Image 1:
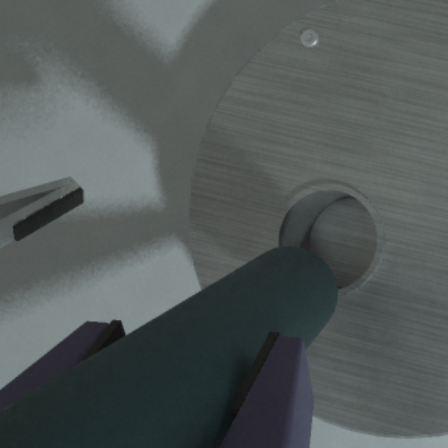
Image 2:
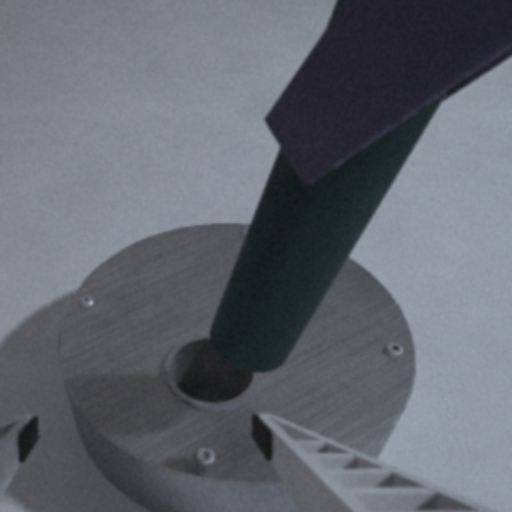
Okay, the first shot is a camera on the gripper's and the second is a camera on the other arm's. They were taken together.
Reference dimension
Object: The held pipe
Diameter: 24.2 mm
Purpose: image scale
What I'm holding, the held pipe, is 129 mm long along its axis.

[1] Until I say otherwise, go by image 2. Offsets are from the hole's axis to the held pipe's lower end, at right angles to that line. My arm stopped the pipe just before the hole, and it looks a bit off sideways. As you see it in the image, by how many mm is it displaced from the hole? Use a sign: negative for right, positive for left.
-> -11 mm
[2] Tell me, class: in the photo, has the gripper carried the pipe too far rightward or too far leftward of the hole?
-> It has carried it too far rightward.
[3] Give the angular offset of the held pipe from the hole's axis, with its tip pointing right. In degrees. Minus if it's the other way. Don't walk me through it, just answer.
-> -12.2
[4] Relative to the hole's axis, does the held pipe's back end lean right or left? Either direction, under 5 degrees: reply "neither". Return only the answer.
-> Right
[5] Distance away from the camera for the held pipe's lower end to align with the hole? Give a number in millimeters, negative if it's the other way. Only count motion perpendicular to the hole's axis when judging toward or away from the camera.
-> 9
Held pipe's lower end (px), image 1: x=289, y=293
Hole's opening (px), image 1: x=327, y=240
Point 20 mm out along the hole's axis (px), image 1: x=304, y=237
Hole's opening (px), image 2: x=211, y=368
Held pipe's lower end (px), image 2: x=249, y=339
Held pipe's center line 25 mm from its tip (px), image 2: x=279, y=278
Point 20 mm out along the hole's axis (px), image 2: x=214, y=329
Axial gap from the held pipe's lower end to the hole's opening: 27 mm
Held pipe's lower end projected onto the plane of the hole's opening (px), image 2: x=242, y=393
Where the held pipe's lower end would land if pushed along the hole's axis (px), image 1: x=322, y=290
